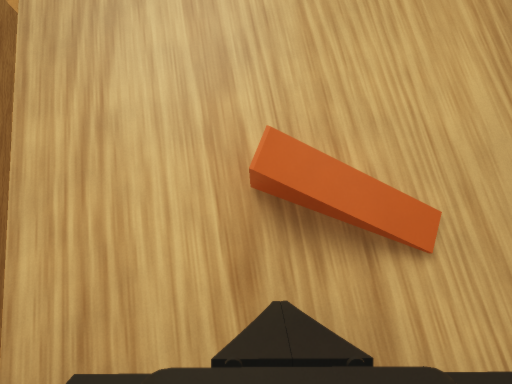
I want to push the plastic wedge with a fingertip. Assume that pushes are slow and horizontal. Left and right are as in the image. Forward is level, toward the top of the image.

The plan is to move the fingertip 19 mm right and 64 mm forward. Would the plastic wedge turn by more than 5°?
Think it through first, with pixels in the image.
The push goes from (279, 311) to (314, 178).
In the image, it goes mostly up.
The center of mass is at (323, 185).
The push's line passes left of the center of mass.
Pushing up, left of the center of mass, turns it clockwise.
Answer: Yes

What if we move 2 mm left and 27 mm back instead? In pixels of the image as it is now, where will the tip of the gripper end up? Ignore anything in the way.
(276, 378)
